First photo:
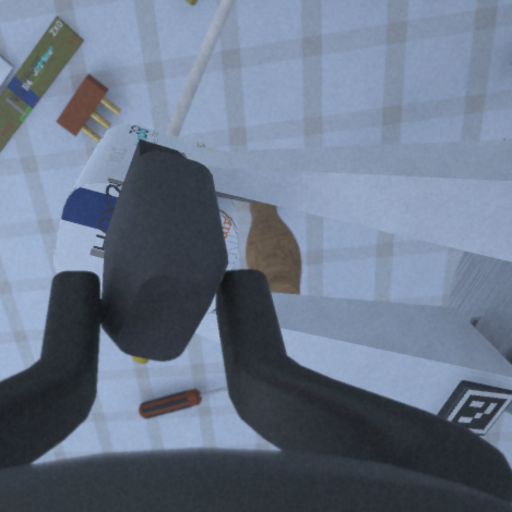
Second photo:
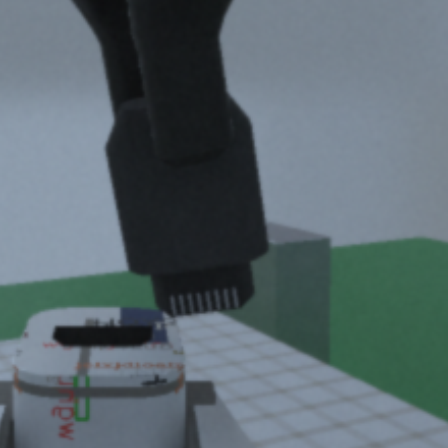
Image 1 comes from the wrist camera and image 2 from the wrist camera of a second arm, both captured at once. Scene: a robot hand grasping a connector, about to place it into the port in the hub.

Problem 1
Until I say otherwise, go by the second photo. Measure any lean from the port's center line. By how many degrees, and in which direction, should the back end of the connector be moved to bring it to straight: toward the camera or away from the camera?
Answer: 9°, away from the camera
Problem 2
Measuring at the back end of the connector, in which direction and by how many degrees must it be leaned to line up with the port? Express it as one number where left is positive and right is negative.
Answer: -10°
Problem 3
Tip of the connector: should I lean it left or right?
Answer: Left.
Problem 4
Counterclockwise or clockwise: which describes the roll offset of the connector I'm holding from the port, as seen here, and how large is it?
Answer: Clockwise, 5°.
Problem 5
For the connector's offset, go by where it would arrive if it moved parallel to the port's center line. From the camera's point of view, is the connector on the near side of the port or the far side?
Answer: The far side.
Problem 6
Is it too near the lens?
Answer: No
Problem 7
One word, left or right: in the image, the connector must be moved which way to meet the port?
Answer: left
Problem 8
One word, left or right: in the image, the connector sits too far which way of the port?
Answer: right
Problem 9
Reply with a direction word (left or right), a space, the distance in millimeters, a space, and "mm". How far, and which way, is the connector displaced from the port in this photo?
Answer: right 18 mm
